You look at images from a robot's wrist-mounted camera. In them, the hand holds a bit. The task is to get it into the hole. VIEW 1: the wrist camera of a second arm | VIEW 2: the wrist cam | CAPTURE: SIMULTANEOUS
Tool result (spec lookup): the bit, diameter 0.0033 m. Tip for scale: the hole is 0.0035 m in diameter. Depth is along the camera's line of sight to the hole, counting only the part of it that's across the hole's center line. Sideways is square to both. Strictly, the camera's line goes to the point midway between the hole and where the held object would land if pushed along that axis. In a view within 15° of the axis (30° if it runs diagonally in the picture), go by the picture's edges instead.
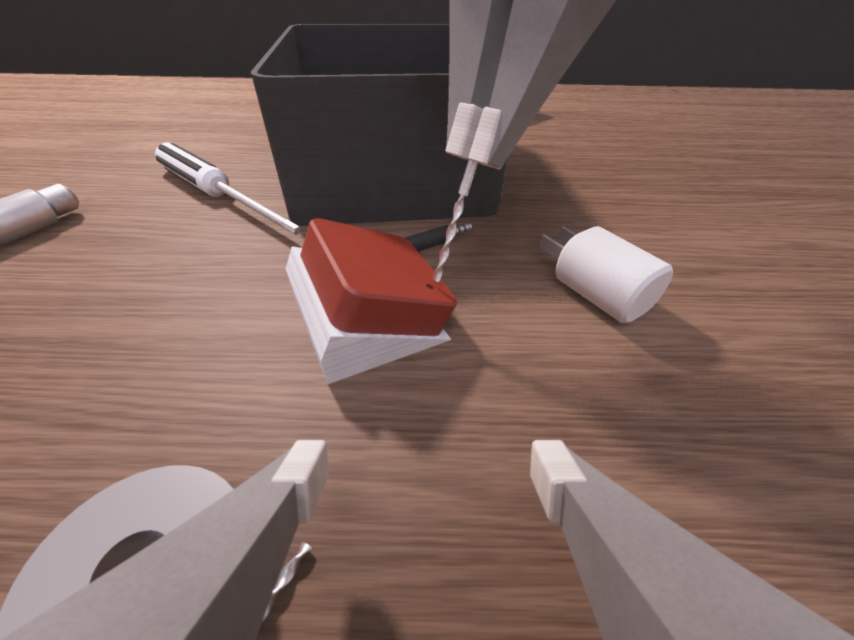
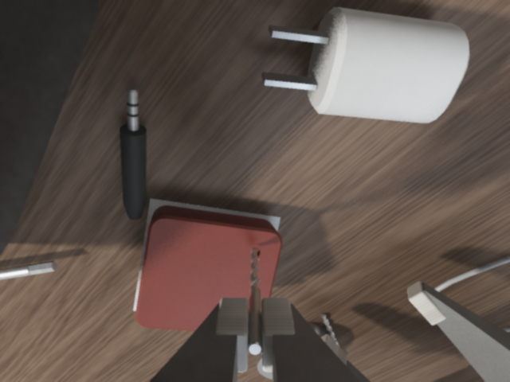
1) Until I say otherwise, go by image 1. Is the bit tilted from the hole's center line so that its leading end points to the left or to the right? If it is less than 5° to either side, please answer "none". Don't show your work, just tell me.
right

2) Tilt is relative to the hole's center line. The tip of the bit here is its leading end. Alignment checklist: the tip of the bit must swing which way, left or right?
left

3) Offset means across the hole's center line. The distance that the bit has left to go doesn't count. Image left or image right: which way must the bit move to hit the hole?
Image left

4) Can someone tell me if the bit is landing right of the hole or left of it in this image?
It's landing right of it.

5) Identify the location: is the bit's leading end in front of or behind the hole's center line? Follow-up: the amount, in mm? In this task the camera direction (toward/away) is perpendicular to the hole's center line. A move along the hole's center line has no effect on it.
behind, 2.5 mm

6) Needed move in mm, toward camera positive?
2.5 mm

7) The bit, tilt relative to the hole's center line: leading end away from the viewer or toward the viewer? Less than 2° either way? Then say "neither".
toward

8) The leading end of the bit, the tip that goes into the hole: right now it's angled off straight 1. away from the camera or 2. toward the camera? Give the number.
2
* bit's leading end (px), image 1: (435, 280)
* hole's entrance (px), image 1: (430, 286)
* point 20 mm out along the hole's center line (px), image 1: (454, 239)
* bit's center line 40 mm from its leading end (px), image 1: (471, 168)
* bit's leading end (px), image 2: (255, 249)
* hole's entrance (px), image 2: (256, 252)
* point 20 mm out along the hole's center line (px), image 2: (268, 275)
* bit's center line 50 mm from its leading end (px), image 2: (255, 330)
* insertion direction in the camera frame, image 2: [-0.20, -0.21, 0.96]
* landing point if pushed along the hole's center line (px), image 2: (253, 247)
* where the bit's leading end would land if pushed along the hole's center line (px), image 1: (433, 285)

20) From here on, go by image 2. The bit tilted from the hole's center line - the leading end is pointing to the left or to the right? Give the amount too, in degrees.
right, 10.3°
